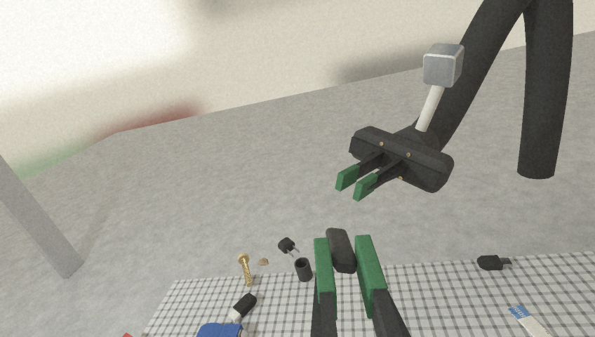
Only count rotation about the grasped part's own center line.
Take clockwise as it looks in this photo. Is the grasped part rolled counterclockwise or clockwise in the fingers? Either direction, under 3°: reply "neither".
Clockwise
